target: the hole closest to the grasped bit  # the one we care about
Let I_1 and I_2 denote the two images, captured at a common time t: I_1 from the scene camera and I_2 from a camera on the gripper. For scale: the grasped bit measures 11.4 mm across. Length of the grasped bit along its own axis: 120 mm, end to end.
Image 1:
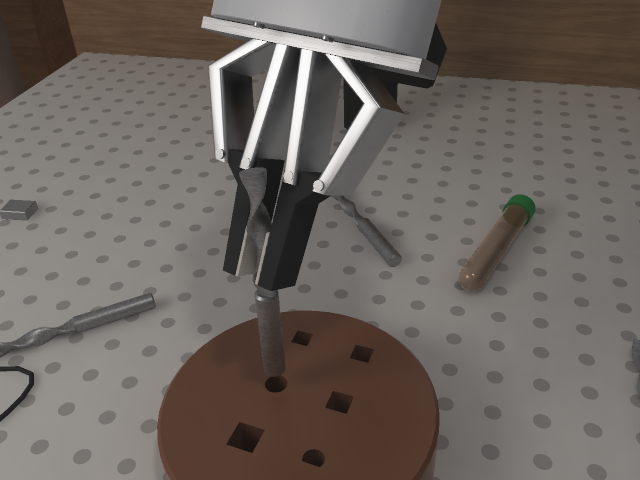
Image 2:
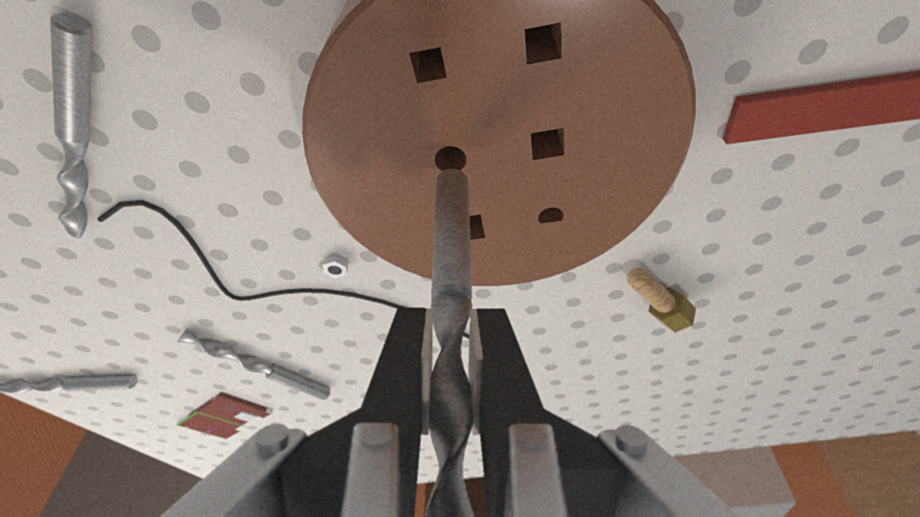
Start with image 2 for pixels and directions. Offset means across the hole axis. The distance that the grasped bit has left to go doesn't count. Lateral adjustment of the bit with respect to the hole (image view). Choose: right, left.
Left
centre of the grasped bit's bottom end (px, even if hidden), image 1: (274, 369)
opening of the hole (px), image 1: (276, 383)
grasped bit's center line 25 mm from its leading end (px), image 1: (271, 335)
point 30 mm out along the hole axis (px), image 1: (271, 343)
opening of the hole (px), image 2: (450, 159)
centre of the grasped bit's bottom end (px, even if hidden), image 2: (452, 180)
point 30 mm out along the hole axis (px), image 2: (450, 213)
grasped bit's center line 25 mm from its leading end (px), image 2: (451, 228)
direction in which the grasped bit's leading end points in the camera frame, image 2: [-0.01, -0.73, 0.68]
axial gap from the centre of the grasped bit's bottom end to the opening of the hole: 11.7 mm
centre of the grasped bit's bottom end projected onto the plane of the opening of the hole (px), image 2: (452, 160)
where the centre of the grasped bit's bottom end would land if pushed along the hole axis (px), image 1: (276, 384)
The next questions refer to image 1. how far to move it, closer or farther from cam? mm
farther, 0.7 mm
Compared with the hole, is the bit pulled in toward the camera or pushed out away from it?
Pulled in
